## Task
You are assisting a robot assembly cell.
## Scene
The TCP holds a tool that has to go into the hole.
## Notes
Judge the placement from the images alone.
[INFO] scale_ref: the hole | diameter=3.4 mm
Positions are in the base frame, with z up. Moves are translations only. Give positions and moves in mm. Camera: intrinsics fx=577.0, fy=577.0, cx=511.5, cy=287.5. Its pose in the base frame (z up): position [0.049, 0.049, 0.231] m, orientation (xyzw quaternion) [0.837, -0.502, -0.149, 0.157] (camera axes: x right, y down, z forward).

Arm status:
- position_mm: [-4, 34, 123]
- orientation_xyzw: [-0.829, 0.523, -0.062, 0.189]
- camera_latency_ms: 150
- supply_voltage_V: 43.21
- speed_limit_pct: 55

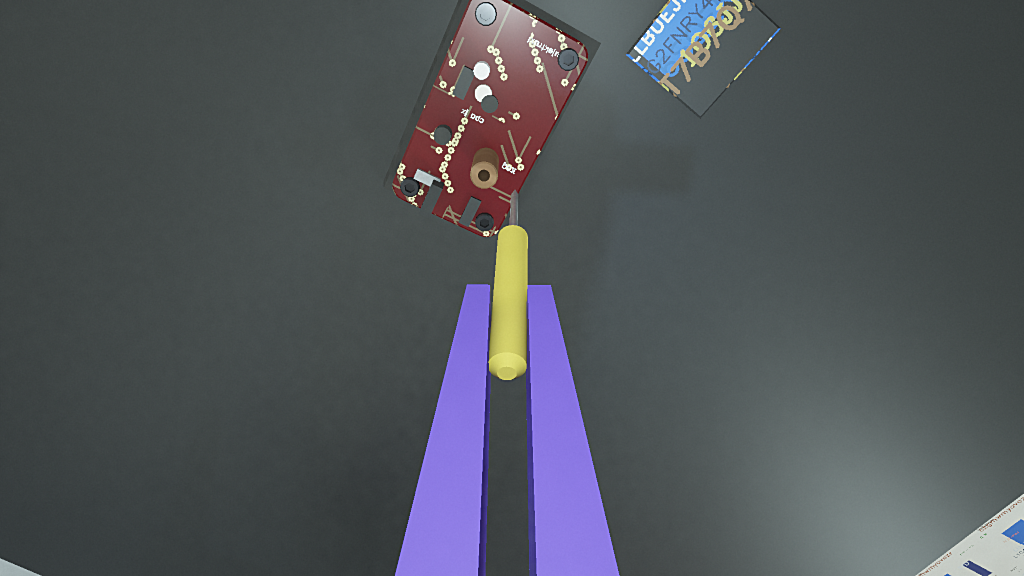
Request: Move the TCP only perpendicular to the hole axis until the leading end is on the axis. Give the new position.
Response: [-5, 43, 124]
